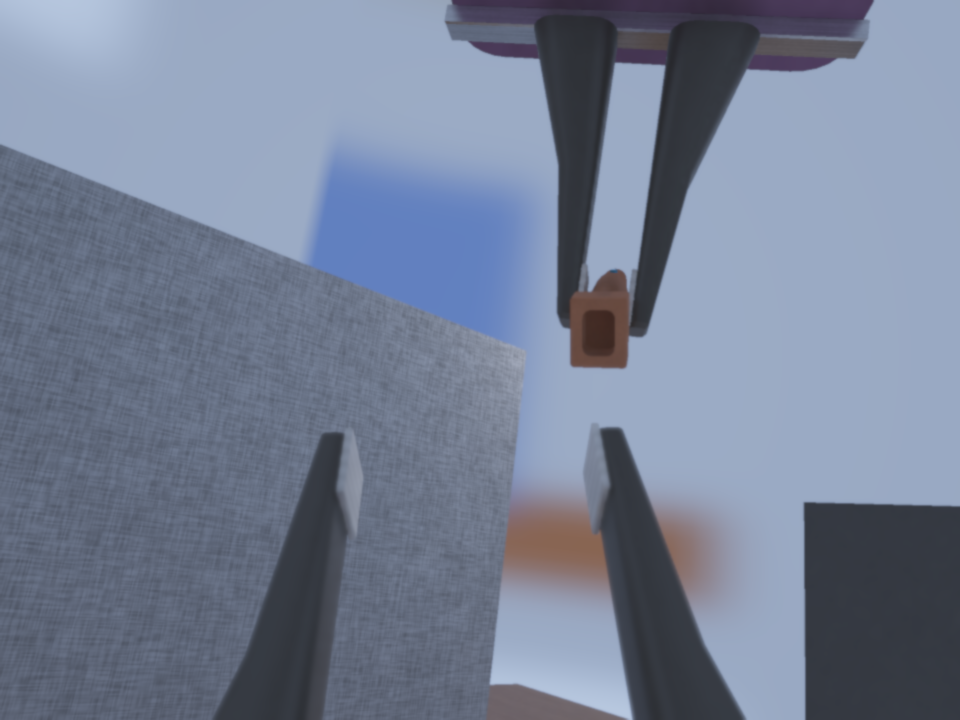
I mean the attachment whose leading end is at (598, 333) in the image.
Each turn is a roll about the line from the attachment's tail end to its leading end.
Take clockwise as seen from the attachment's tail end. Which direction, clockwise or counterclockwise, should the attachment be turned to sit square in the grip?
counterclockwise
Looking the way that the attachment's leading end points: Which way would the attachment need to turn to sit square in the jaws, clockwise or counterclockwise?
counterclockwise
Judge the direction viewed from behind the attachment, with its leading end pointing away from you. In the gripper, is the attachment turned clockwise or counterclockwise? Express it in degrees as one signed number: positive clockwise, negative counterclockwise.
7
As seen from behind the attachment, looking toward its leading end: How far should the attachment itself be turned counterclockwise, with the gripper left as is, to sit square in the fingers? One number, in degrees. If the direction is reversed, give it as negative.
7
